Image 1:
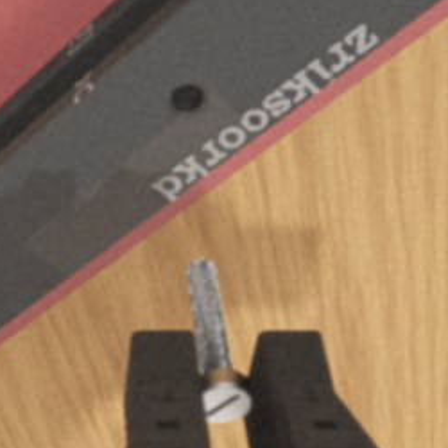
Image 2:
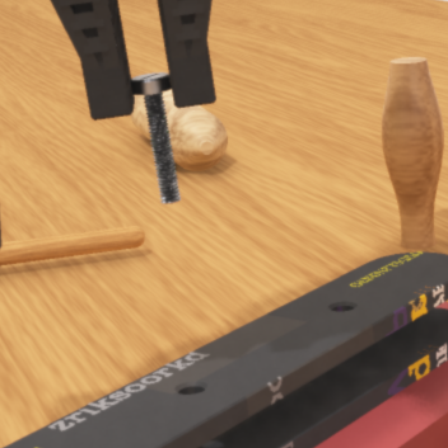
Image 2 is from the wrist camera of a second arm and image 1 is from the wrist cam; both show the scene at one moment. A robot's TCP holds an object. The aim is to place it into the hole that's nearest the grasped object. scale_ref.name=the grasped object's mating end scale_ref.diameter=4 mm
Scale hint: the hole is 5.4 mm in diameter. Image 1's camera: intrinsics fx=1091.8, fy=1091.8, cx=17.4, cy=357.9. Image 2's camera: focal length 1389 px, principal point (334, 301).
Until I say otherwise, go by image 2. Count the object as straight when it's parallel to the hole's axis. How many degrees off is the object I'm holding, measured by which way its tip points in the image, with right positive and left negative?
3.0°
